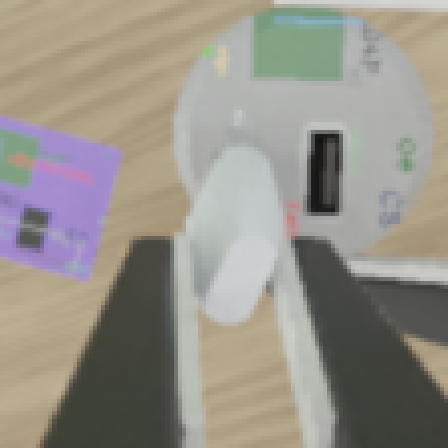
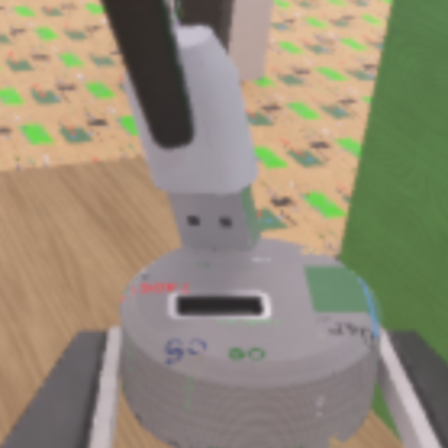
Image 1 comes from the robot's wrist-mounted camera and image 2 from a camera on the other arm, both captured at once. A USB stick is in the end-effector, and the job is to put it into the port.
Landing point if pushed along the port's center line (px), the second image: [221, 253]
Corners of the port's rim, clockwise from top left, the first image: [308, 129], [344, 130], [339, 216], [304, 214]
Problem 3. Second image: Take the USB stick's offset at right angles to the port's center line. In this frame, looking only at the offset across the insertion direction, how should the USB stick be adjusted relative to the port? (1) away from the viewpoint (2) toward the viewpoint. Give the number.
2
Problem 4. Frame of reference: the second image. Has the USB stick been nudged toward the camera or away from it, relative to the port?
Away from it
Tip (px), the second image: [221, 241]
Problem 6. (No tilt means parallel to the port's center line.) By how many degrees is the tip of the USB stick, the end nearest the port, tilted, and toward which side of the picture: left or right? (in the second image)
12.7° to the right
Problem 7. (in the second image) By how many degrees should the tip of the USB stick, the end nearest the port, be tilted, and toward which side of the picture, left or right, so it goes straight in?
12.7° to the left
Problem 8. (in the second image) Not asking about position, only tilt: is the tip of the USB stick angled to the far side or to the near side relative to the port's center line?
Far side
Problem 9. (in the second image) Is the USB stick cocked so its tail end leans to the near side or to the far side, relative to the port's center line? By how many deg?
Near side, 9.0°
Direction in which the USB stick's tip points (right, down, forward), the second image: [0.23, 0.77, 0.59]
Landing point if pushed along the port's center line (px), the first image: [223, 161]
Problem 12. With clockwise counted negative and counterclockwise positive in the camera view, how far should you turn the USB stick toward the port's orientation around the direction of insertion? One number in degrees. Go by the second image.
+22.1°
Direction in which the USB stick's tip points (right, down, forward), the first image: [-0.02, -0.35, 0.94]
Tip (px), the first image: [222, 164]
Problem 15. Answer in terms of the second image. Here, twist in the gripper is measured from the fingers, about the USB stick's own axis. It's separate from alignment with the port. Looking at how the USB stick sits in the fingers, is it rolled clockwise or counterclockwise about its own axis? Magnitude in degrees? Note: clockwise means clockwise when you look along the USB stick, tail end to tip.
Clockwise, 22.5°
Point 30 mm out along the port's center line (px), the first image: [327, 215]
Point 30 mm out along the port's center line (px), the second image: [224, 107]
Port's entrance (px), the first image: [324, 173]
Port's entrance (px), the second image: [219, 305]
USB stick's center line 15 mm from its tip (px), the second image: [201, 162]
